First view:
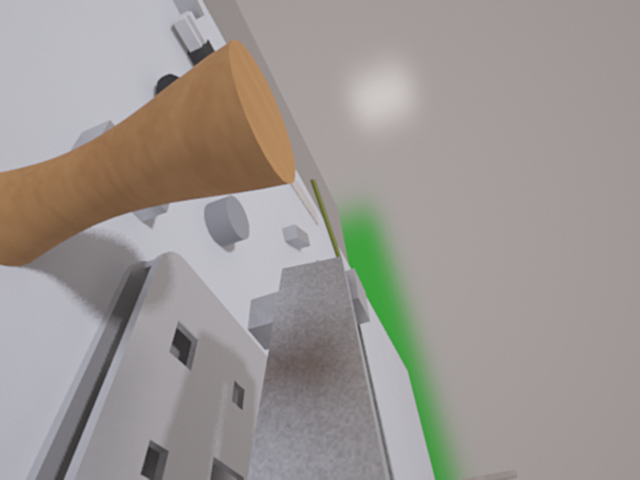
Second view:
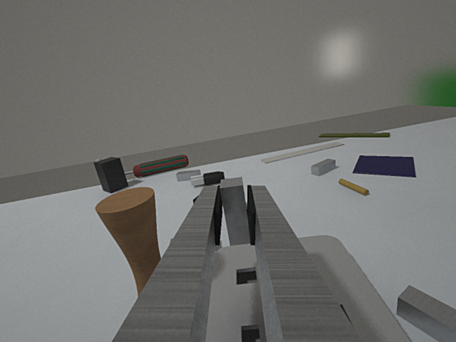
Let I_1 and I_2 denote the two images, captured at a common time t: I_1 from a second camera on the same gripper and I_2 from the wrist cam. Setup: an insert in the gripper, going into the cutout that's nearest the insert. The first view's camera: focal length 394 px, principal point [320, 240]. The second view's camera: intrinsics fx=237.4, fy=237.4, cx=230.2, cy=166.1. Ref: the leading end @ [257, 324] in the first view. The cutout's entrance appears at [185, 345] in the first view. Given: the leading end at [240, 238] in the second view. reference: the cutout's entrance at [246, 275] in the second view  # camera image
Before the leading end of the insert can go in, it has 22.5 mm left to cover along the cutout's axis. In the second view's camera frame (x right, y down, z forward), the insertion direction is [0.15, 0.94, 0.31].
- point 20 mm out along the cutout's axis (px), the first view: [249, 327]
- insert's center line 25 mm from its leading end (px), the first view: [346, 299]
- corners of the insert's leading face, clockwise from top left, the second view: [230, 233], [249, 231], [251, 243], [230, 245]
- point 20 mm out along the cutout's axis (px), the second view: [241, 242]
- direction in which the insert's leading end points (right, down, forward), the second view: [0.15, 0.94, 0.31]
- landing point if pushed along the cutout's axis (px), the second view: [246, 275]
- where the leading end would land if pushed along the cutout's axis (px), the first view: [185, 345]
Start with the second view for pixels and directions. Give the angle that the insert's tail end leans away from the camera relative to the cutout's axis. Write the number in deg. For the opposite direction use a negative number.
0
